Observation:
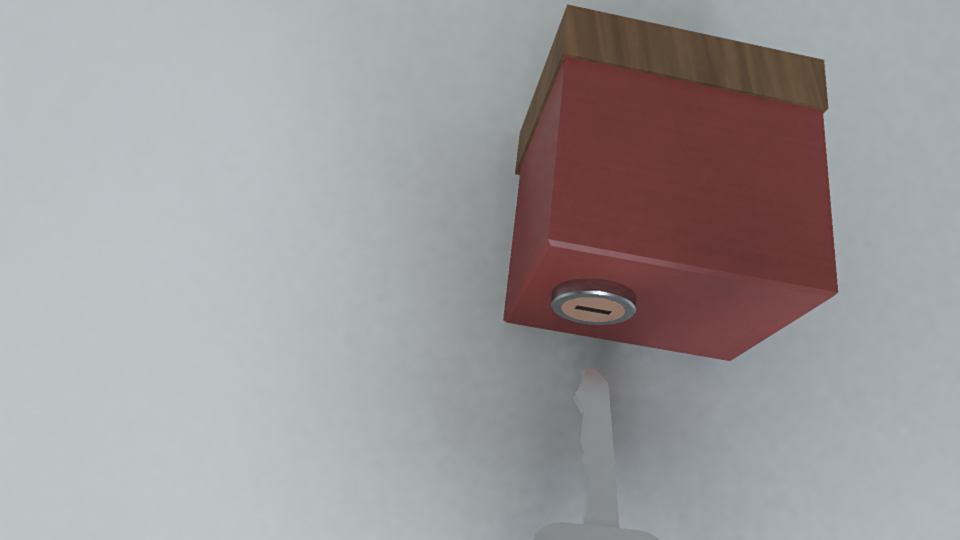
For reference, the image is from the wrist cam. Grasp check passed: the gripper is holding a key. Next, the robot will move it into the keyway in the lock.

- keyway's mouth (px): [593, 309]
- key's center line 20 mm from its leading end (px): [594, 462]
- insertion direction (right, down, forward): [0.12, -0.90, 0.42]
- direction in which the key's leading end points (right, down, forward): [0.03, -0.80, 0.60]
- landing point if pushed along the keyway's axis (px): [592, 312]
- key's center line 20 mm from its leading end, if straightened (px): [582, 468]
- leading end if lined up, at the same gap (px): [589, 368]
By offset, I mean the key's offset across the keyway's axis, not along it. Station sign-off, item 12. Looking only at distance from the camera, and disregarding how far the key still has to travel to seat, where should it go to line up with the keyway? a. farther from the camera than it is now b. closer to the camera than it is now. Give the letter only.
b
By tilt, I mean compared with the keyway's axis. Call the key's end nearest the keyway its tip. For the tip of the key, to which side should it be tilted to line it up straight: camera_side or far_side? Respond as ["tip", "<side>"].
["tip", "camera_side"]
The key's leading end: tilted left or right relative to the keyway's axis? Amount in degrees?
6° left
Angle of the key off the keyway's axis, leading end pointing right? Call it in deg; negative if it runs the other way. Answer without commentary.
-6
